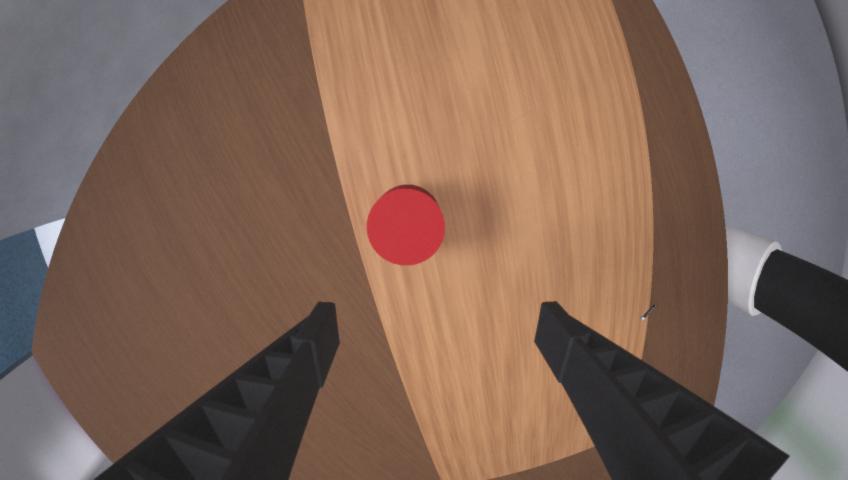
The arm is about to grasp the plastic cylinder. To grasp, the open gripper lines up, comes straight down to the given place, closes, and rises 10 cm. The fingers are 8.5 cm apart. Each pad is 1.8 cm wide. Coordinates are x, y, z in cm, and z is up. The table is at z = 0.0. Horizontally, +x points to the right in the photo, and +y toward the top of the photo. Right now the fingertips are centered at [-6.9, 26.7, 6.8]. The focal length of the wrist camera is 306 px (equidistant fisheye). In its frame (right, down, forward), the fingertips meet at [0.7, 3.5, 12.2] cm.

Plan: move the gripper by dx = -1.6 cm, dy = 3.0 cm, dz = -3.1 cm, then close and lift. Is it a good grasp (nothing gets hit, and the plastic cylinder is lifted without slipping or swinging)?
No.

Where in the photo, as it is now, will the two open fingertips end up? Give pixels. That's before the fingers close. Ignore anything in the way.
[316, 236] and [492, 237]

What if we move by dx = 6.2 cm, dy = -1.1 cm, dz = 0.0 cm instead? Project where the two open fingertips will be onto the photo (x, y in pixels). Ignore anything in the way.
[484, 344] and [638, 328]

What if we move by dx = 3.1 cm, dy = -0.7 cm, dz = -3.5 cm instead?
[412, 303] and [562, 299]
